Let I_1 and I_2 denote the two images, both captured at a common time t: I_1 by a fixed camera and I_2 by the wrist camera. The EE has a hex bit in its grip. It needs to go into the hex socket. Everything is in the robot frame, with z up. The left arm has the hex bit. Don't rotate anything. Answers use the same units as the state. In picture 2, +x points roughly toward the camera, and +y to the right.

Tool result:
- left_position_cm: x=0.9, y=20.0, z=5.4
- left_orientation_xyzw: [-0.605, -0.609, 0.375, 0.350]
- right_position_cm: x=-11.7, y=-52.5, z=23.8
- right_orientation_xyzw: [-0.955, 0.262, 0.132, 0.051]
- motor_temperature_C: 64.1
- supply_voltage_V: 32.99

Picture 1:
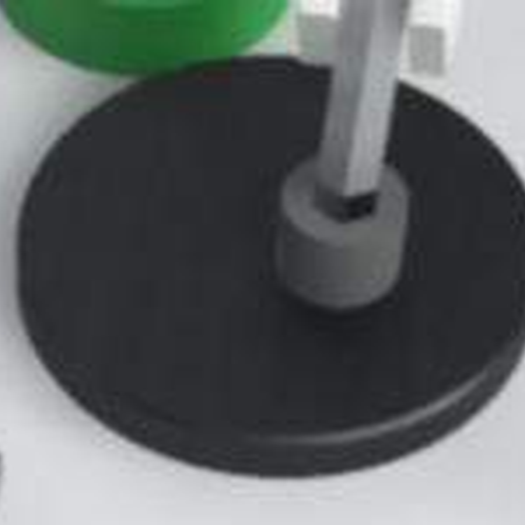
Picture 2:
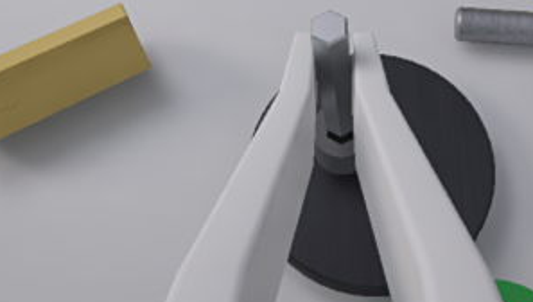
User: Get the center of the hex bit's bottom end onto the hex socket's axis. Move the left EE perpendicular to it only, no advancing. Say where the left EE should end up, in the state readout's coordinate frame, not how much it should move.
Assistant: x=0.9, y=20.0, z=5.4
